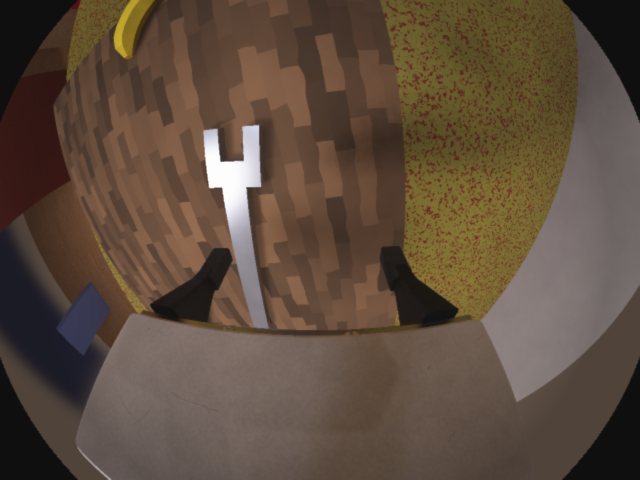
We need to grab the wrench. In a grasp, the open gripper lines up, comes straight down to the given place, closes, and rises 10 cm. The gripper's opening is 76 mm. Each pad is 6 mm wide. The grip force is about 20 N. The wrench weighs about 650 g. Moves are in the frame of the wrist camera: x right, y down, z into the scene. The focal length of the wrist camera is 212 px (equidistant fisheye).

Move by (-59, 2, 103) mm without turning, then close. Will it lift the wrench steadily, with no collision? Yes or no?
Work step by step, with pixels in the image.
Open fingertips: (220, 248) and (290, 248)
Their height above the table: 7 mm
Way in: clear.
The fingers overlap it by 5 mm from their tips.
Width at the pads: 21 mm
Once gripped, the pads press on it head-on.
Weight: about 650 g
Center of mass: (245, 248), 1 mm horizontally from the middle of where it's gripped
The pads can hold that.
Answer: Yes

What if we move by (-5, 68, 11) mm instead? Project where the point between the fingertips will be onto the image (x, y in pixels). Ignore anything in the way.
(298, 362)

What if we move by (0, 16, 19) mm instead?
(306, 278)

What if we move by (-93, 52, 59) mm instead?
(205, 306)

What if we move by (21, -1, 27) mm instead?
(341, 249)

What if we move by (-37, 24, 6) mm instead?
(238, 296)

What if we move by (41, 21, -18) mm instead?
(396, 303)

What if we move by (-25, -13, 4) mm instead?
(256, 227)

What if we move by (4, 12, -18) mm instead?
(310, 286)
